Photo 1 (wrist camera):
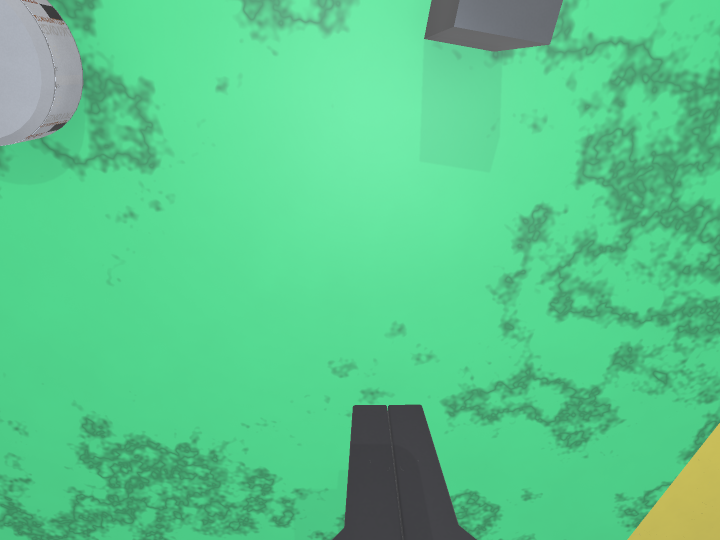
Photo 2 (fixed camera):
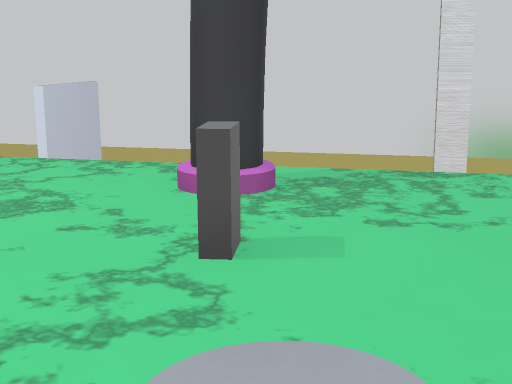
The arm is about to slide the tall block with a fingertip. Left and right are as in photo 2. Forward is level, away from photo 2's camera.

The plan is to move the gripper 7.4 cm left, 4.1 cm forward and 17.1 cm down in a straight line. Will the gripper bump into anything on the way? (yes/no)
no
